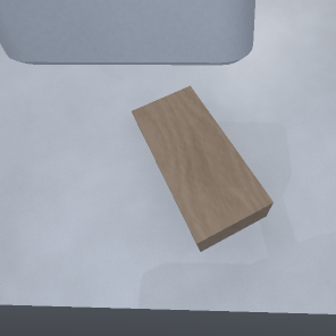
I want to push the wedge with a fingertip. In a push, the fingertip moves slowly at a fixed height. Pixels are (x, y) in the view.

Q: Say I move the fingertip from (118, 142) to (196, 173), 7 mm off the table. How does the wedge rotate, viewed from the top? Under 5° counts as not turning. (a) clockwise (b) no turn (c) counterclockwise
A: a
